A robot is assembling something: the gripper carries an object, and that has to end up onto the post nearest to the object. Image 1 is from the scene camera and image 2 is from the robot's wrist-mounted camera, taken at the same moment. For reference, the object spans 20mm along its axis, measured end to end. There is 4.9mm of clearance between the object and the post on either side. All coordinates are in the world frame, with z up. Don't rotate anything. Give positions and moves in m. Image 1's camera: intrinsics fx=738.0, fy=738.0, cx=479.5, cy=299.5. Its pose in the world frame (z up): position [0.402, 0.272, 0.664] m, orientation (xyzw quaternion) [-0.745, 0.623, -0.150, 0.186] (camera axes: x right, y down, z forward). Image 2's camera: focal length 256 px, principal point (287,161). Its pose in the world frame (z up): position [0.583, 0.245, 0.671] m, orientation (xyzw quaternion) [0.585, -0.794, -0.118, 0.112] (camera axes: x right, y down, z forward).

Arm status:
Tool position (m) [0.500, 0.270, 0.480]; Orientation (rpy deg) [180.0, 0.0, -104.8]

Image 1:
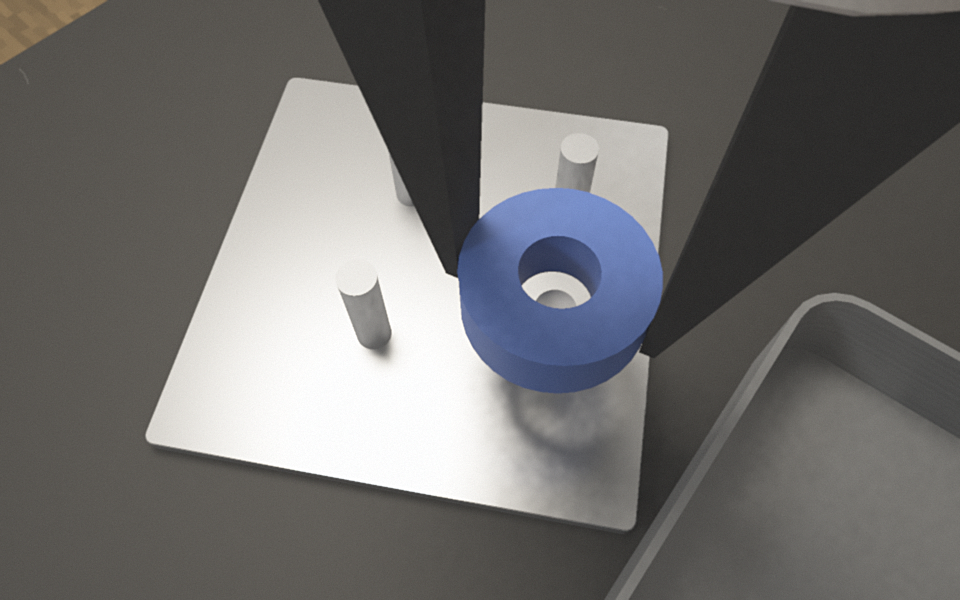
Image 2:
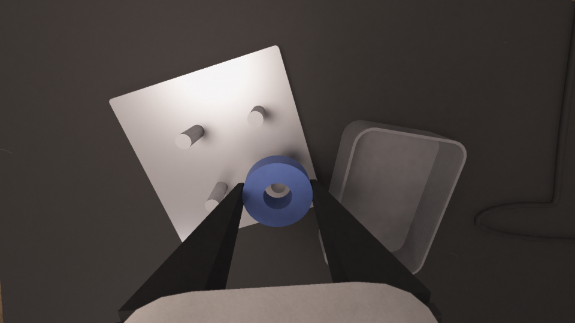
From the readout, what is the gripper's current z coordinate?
0.480
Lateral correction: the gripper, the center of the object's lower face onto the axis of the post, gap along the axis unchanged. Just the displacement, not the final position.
[-0.001, -0.001, 0.000]
